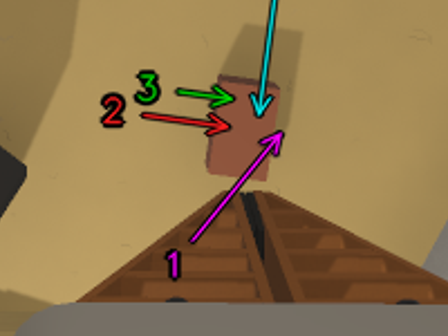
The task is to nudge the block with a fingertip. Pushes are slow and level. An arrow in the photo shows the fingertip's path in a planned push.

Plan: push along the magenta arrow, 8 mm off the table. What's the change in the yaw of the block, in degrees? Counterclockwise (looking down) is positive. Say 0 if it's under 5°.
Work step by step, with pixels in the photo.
The push goes from [192, 240] to [280, 134].
In the photo, it goes mostly up.
The center of mass is at [241, 126].
The push's line passes right of the center of mass.
Pushing up, right of the center of mass, turns it counterclockwise.
Answer: 32
